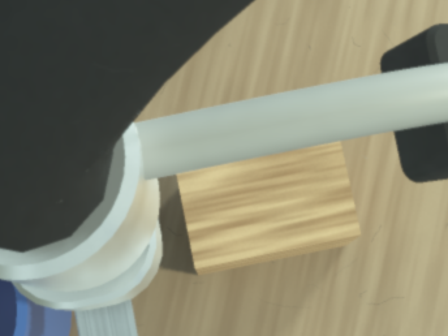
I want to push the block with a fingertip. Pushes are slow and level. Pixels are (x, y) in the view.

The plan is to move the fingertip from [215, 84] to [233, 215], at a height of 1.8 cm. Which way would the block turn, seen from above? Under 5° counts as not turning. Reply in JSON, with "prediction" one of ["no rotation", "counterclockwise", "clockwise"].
{"prediction": "counterclockwise"}
